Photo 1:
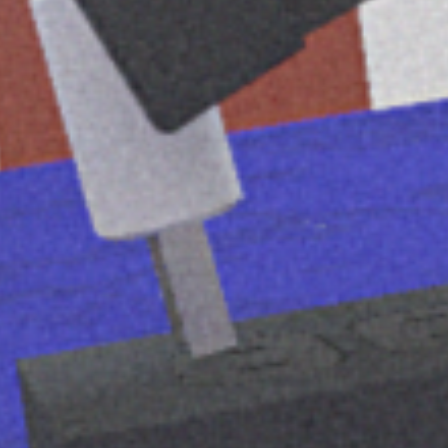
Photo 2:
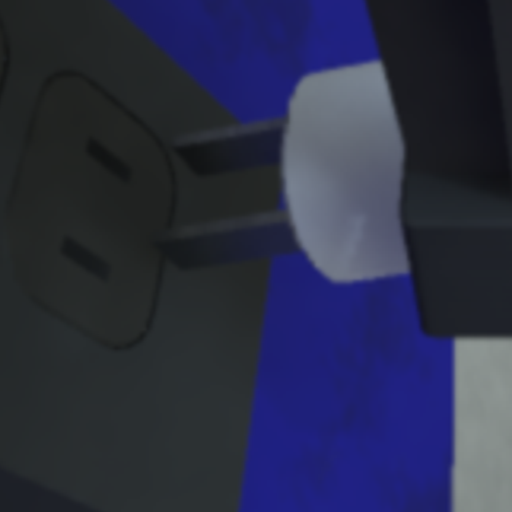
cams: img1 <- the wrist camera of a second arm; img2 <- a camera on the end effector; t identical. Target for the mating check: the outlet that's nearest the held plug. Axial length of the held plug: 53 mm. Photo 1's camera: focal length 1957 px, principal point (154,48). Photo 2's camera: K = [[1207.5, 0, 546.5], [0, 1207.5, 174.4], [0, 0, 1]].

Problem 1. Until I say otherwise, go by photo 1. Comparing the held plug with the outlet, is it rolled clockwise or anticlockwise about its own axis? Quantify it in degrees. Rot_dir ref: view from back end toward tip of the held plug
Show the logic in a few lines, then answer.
Across its tip, its midline runs from (184,353) to (227,339)
Matched to the outlet, that would run from (184,353) to (227,339)
So it's rolled about 0°
Final answer: 0°

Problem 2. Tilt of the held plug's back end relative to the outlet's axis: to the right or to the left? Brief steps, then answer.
Tip at (206,346)
30 mm back along its center line: (146,137)
If it were straight, that would be at (174,131)
The difference has a component of 28.4 px to the left
At about 7.3 px/mm, that's 28.4 / 7.3 = 3.9 mm
Its back end leans asin(3.9 / 30) = 7° that way, so its tip points to the right
Final answer: Left

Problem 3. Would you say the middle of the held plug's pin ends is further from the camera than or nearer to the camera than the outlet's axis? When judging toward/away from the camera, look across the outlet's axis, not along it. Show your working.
Photo 1: tip at (206,346), outlet at (254,358)
Photo 2: tip at (174,203), outlet at (98,208)
Let g be the gap along the axis, d the offset away from photo 1's camera, and s the offset to the right in photo 1
s ≈ -6.5 mm
In photo 1 it looks 2.5 mm out along the axis: 0.98 g + 0.21 d = 2.5
In photo 2 it looks 7.9 mm out along the axis: 0.78 g - 0.49 d - 0.39 s = 7.9
Solving: g = 3.7 mm, d = -5.1 mm
Final answer: Nearer
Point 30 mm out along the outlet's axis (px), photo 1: (224,147)
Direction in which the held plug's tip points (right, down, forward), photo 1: [0.27, 0.96, 0.05]
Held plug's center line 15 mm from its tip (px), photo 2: (294,183)
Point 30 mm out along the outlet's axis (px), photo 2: (336,139)
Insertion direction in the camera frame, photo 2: [-0.92, 0.24, 0.32]
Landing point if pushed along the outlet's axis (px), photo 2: (148,211)
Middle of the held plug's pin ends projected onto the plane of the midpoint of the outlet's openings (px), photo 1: (209,372)

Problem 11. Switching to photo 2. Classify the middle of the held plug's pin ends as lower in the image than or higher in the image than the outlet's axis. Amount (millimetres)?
1.8 mm lower

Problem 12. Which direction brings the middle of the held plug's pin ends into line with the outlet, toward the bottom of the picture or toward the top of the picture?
Up

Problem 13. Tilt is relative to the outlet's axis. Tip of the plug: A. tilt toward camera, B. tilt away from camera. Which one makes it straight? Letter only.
B

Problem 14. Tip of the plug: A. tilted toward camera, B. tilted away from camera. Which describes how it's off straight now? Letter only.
A
